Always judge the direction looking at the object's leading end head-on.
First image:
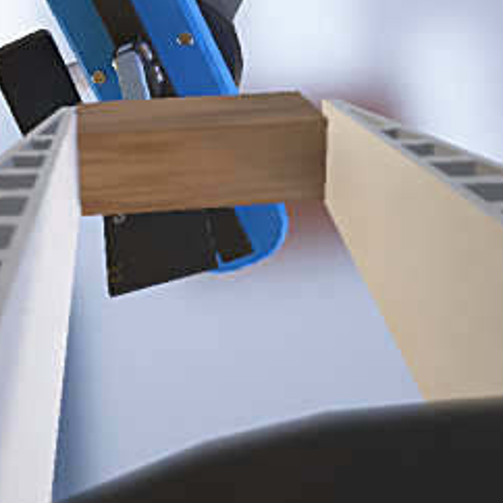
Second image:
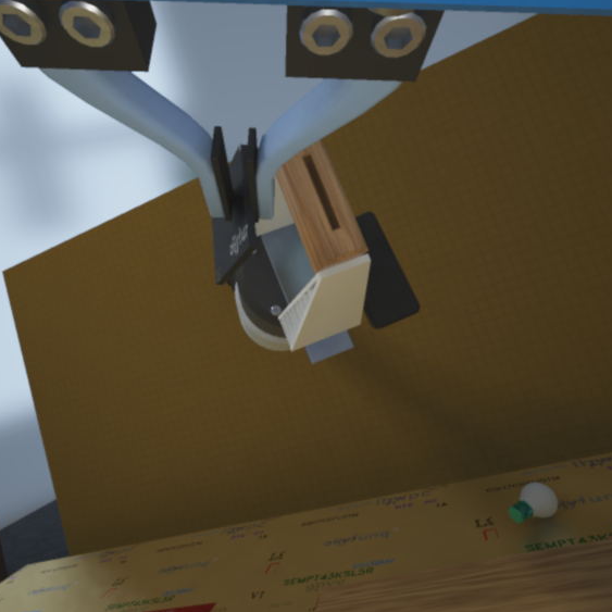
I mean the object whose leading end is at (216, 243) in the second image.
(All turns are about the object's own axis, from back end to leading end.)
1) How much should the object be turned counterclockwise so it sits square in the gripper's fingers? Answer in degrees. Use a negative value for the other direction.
9
